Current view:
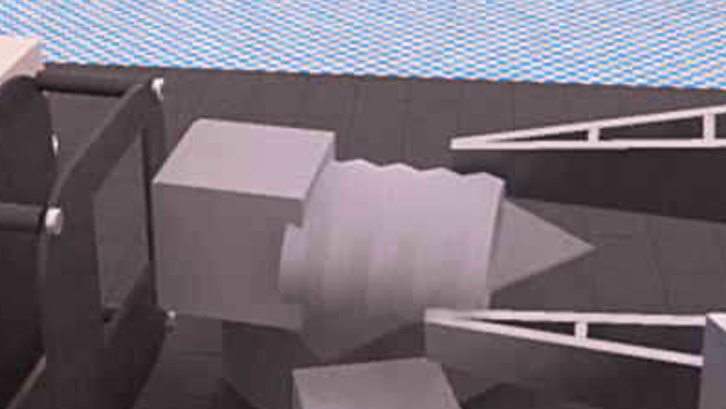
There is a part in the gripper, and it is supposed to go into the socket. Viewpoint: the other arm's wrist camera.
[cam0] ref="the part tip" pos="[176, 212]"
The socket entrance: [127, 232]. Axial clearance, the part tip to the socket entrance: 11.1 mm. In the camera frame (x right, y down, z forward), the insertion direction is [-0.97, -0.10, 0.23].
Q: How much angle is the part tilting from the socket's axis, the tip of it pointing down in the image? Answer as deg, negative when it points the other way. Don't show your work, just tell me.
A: -1
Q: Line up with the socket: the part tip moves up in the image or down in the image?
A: Down
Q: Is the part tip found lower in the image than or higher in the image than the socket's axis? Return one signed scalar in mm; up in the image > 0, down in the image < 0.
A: 6
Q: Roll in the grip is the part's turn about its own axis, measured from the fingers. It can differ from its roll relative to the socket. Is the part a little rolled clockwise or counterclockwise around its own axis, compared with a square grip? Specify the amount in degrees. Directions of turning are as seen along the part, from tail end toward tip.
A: Clockwise, 21 degrees
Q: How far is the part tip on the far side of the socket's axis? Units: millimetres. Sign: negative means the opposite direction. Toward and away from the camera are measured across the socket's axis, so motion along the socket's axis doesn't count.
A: -1
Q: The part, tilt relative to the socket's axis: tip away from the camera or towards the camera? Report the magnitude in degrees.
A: 0 degrees
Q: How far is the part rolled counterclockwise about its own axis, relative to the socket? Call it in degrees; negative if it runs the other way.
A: 1
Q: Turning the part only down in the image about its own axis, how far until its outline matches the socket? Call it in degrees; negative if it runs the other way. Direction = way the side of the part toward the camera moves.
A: -1
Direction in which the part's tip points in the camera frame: [-0.96, -0.12, 0.24]
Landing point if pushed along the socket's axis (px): [128, 207]
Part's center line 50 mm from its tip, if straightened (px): [402, 235]
